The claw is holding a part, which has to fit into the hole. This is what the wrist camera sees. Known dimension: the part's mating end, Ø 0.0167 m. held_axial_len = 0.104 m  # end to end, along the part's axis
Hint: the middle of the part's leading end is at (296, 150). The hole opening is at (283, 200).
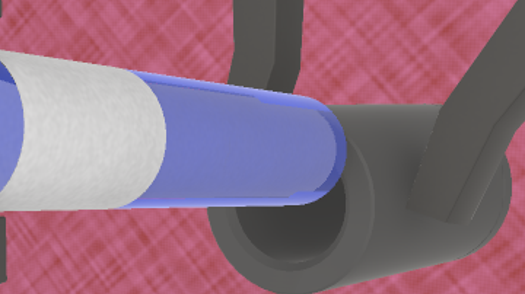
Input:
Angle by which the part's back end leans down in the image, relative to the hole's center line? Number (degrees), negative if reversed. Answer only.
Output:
-3
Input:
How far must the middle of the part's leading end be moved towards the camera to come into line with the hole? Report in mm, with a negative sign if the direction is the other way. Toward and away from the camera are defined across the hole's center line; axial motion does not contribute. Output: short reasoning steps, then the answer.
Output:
Tip at (296, 150), hole at (283, 200)
Gap along the axis ≈ 3.2 mm
Pushed straight in, it lands at (307, 149)
Its miss has a component of 28.6 px towards the camera
Scale that way ≈ 5.73 px/mm
Offset = 28.6 / 5.73 = 5.0 mm
Final answer: -5.0
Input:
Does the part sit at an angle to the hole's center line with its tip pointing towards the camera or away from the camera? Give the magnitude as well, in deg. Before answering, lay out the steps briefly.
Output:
If it were straight, the part would be seen about 31° from end-on
It's seen about 25° from end-on
Its back end leans 31 - 25 = 6° towards the camera, so its tip points away from the camera
Final answer: Away, 6°
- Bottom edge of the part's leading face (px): (300, 199)
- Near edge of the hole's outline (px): (341, 196)
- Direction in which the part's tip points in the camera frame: [0.64, 0.04, 0.76]
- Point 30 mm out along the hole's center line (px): (167, 214)
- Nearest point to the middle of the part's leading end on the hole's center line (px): (272, 201)
